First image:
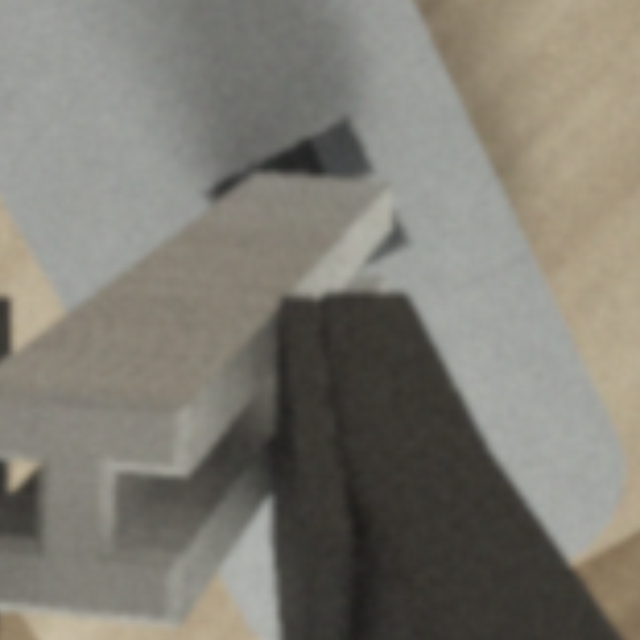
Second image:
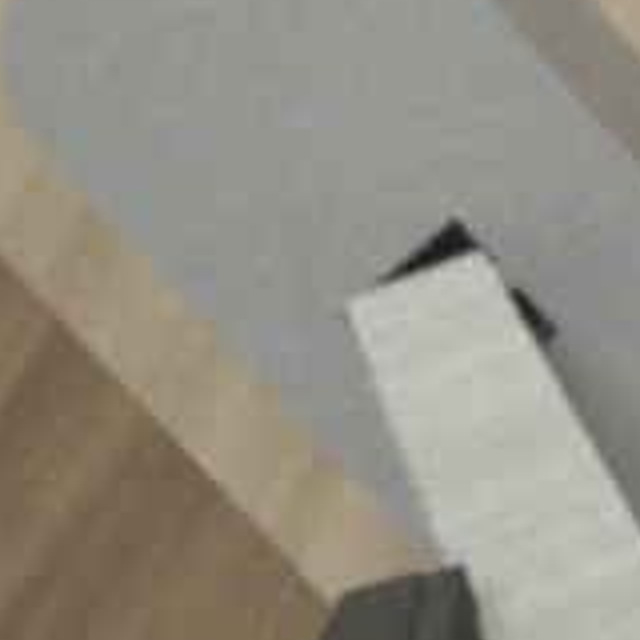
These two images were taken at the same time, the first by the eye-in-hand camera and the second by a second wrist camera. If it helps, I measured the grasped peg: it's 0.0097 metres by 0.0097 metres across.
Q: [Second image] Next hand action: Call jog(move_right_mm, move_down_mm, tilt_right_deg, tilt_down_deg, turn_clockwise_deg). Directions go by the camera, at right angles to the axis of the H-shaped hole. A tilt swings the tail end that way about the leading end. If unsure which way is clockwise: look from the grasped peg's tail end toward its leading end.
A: jog(0.6, 0.6, -25, -11, -27)

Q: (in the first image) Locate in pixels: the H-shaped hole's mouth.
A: (308, 216)

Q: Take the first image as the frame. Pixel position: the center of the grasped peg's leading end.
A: (322, 245)

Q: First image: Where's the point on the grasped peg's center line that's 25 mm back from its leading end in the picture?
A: (245, 326)

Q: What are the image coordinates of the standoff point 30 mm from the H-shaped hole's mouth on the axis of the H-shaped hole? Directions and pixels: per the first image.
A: (403, 457)

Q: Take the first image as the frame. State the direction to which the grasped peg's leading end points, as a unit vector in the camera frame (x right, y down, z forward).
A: [0.14, 0.00, 0.99]

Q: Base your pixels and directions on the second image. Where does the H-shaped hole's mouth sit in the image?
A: (451, 326)

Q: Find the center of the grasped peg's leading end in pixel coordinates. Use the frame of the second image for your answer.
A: (431, 330)

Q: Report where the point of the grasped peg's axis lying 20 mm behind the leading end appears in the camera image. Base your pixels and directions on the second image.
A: (501, 476)

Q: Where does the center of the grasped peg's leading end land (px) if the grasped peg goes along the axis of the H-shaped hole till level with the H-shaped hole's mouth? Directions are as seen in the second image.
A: (441, 318)

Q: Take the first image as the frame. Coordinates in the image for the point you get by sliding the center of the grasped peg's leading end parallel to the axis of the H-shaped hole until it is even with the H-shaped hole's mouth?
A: (314, 225)
